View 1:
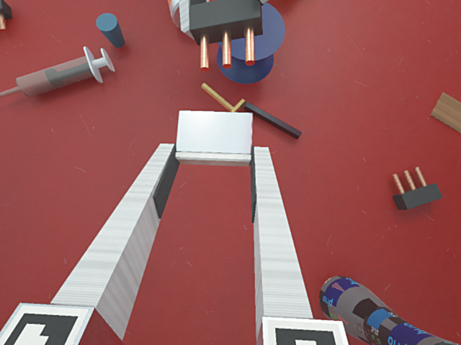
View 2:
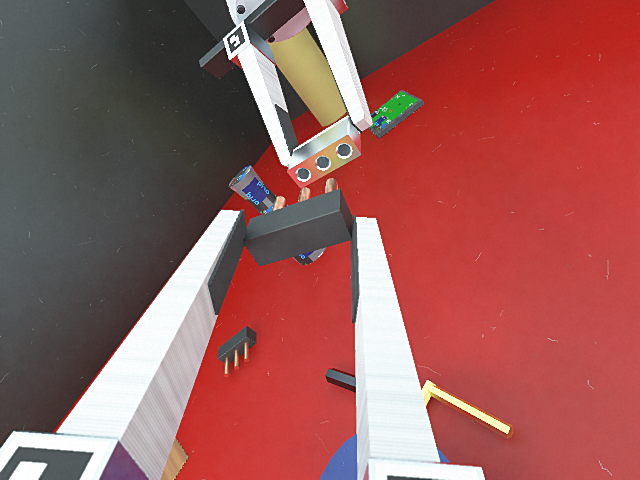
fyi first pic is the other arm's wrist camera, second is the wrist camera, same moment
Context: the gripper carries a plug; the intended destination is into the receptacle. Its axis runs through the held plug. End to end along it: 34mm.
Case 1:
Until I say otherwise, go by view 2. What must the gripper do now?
Swing the plug's tail end 3.9° away from the camera, pivoting on its leading end. Turn it 11.6° counterclockwise, as seen from its tail end. Shift the plug 0.005 m right. Then guide it straight in.
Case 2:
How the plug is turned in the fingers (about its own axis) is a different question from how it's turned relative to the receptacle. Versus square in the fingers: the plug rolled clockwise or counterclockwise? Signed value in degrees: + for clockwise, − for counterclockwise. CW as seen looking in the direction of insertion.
-24.0
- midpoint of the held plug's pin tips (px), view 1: (227, 66)
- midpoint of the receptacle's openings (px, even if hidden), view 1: (216, 117)
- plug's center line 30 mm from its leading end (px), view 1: (226, 14)
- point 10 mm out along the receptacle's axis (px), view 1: (217, 99)
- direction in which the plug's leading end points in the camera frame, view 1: [0.01, 0.99, -0.16]
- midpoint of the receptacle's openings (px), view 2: (322, 163)
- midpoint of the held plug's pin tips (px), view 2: (305, 192)
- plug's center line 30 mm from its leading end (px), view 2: (297, 233)
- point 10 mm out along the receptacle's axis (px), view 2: (321, 173)
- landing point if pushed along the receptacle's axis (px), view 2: (311, 161)
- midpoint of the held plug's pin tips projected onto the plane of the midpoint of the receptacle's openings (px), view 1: (224, 114)
